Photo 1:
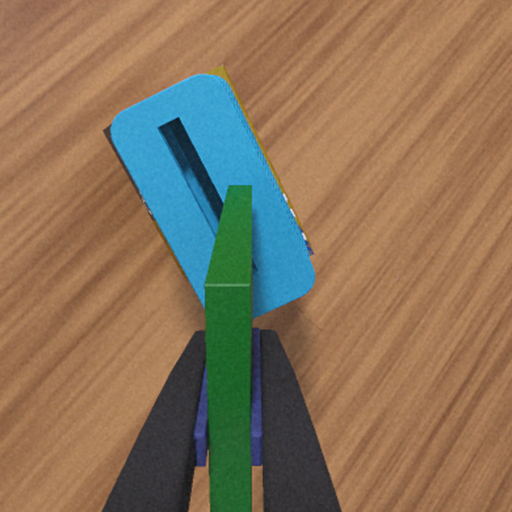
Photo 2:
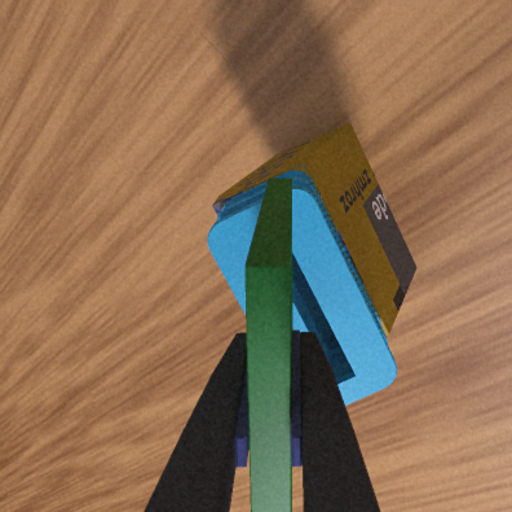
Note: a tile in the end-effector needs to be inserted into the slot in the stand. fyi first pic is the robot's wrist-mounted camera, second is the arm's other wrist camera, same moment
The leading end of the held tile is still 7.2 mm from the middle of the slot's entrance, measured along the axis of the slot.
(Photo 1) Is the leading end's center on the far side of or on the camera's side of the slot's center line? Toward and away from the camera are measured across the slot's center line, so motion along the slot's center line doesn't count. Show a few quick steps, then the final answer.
Photo 1: leading end at [240, 271], slot at [209, 201]
Photo 2: leading end at [281, 264], slot at [311, 314]
Let g be the gap along the axis, d the offset away from photo 1's camera, and s the offset to the right in photo 1
s ≈ 12.4 mm
In photo 1 it looks 15.6 mm out along the axis: 0.25 g + 0.96 d - 0.17 s = 15.6
In photo 2 it looks -14.4 mm out along the axis: 0.43 g - 0.87 d - 0.24 s = -14.4
Solving: g = 7.0 mm, d = 16.6 mm
Final answer: far side
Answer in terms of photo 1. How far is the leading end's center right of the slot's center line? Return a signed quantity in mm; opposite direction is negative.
12.4
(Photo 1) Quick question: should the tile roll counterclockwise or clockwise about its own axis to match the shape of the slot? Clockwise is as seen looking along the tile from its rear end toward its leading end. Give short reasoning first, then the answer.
Across its leading end, its midline runs from [229, 272] to [252, 271]
Matched to the slot, that would run from [230, 276] to [251, 267]
So it's rolled about 26° clockwise
Final answer: counterclockwise
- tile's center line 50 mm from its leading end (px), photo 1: [234, 369]
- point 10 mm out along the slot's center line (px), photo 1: [206, 210]
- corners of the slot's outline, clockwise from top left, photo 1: [156, 127], [178, 116], [258, 270], [237, 280]
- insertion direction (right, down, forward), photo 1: [-0.02, -0.21, 0.98]
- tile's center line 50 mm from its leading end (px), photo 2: [274, 356]
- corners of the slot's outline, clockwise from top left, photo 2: [264, 248], [285, 238], [356, 376], [336, 384]
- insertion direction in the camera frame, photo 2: [-0.02, -0.21, 0.98]
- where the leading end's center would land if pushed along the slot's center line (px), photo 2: [281, 256]
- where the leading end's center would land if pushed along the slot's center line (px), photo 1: [241, 263]
